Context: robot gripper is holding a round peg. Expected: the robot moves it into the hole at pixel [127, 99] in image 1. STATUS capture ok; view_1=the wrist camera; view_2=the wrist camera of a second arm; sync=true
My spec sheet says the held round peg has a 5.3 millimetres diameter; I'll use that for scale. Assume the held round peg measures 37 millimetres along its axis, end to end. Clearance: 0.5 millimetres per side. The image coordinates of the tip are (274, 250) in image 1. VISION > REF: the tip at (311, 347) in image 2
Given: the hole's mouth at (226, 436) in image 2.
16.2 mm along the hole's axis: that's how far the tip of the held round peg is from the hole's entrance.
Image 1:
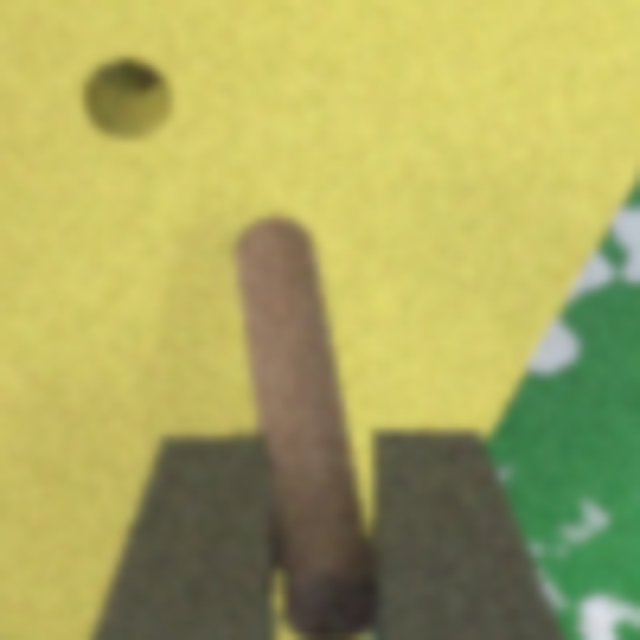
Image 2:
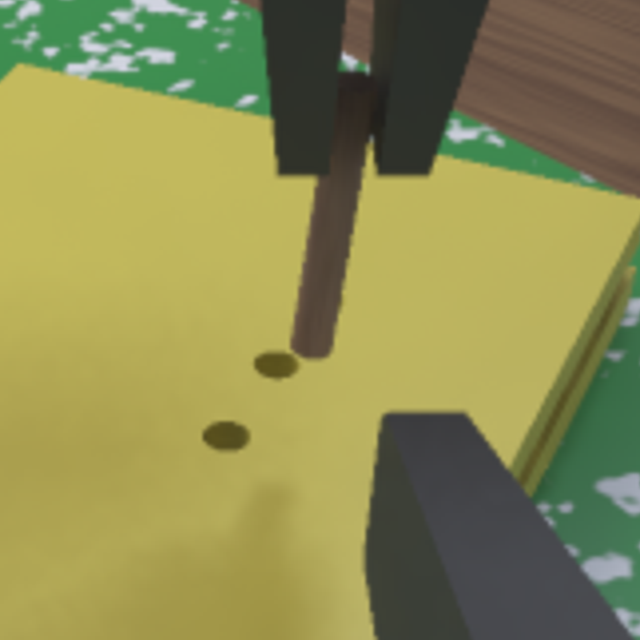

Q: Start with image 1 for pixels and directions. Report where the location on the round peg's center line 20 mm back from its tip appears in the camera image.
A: (303, 429)
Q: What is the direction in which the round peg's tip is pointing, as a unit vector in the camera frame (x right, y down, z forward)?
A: [-0.08, -0.59, 0.81]
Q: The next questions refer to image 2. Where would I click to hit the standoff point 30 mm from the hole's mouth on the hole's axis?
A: (233, 243)
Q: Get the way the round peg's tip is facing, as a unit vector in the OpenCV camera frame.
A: [-0.03, 0.77, 0.64]
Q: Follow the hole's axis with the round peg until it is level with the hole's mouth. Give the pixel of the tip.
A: (304, 448)
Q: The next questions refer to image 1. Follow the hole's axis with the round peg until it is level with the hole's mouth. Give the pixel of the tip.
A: (274, 126)
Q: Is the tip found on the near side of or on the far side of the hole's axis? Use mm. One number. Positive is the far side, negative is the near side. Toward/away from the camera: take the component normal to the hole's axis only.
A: 1.5
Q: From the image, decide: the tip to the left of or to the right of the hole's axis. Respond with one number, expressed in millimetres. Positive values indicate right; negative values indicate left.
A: 10.1
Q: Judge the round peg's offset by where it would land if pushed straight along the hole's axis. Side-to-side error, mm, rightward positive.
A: 10.1 mm
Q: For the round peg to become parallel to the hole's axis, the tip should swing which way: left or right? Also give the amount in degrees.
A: right, 5°
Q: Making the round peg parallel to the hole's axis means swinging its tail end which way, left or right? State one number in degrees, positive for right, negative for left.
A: -5
